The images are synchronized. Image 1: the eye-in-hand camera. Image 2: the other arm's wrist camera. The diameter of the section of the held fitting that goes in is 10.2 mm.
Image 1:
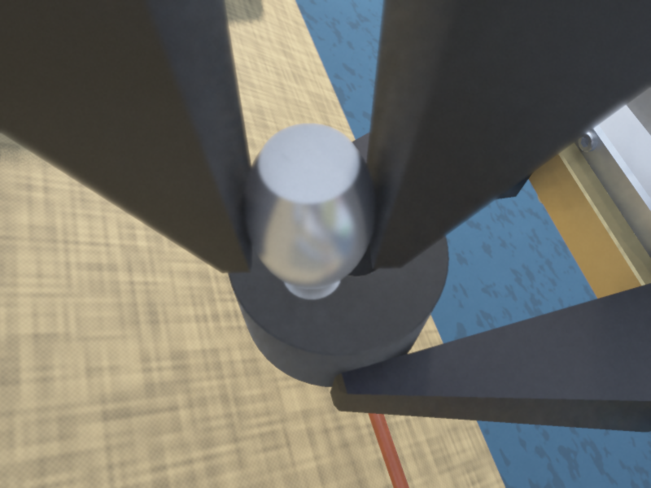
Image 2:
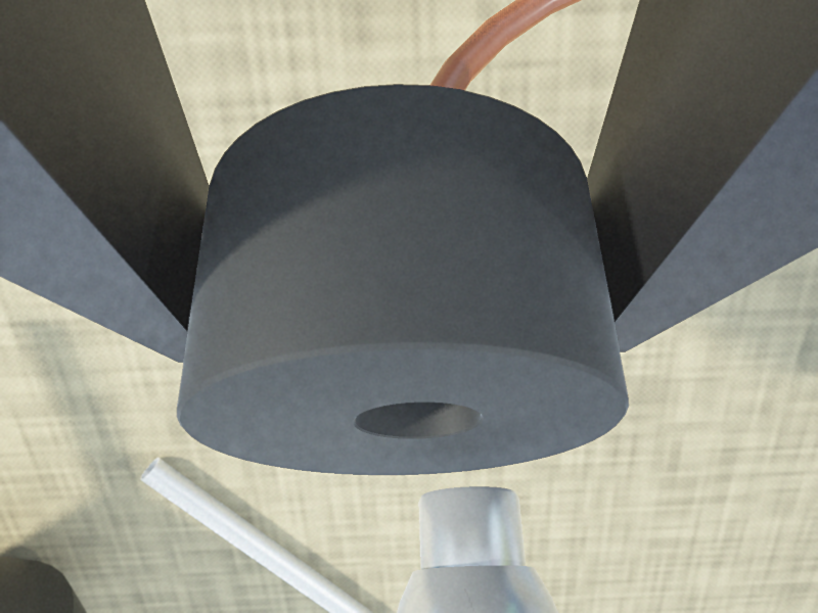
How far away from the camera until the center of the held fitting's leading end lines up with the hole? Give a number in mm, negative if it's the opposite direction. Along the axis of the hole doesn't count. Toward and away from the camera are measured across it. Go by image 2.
-10.0
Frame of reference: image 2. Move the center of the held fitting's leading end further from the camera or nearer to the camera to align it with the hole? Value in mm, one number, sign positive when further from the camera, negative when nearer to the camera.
-10.0
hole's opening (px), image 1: (355, 247)
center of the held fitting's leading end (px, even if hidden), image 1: (312, 272)
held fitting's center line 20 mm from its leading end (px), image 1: (310, 209)
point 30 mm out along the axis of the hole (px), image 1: (369, 142)
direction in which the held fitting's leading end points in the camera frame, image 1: [-0.01, 0.48, 0.88]
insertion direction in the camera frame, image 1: [-0.01, 0.48, 0.88]
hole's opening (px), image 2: (418, 422)
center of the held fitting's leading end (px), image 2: (468, 495)
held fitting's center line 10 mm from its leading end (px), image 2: (475, 603)
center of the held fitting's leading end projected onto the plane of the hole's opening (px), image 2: (465, 446)
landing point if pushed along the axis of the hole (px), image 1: (312, 284)
